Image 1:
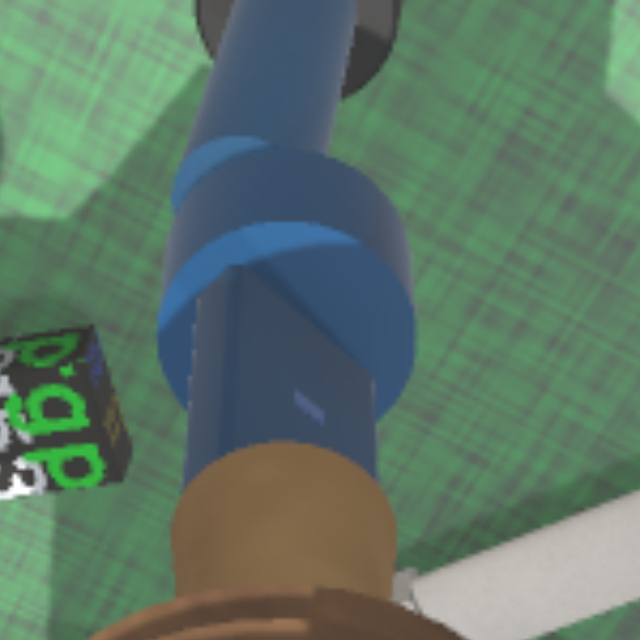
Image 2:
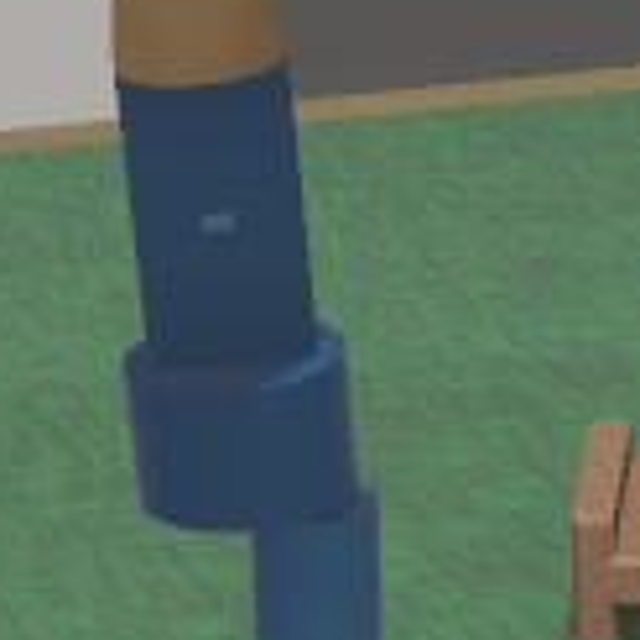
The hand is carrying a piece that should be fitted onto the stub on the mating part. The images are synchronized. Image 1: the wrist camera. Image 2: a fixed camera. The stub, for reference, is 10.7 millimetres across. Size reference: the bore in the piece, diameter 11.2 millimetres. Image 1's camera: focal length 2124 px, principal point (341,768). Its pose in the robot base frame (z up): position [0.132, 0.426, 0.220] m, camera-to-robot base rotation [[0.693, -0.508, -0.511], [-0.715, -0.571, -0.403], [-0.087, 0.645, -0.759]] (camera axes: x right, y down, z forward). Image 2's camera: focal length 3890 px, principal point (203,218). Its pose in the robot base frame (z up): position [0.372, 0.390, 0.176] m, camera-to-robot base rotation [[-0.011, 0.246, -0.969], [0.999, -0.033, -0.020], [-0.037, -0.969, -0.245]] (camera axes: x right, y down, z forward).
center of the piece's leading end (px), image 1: (288,264)
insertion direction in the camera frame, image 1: [0.09, -0.65, 0.76]
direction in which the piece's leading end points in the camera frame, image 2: [0.11, 0.94, 0.31]
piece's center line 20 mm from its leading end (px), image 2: (223,258)
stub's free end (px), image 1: (242,205)
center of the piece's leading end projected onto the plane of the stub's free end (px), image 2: (249,500)
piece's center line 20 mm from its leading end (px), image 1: (286,401)
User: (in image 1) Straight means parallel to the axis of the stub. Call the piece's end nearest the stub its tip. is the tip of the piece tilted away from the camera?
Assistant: yes
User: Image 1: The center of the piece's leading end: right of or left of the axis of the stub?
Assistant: right
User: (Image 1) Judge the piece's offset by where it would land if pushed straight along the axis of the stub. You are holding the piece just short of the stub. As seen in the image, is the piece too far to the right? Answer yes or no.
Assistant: Yes
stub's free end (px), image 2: (314,500)
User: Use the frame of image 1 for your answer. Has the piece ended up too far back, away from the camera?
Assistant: Yes
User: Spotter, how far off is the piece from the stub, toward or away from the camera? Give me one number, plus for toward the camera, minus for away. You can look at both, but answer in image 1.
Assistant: -3.2 mm
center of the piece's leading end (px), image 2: (248,488)
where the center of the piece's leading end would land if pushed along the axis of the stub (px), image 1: (289,258)
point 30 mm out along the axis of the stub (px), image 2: (303,142)
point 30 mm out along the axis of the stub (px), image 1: (184,414)
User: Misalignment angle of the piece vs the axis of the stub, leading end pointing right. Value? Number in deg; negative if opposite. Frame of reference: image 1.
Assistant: -5
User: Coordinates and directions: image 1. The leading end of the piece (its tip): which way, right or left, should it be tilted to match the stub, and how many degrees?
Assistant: Right, 5°
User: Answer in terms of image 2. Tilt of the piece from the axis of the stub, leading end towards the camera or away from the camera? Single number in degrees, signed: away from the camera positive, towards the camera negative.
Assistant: 4
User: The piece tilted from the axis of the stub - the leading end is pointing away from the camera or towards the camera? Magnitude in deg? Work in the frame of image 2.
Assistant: 4 degrees away
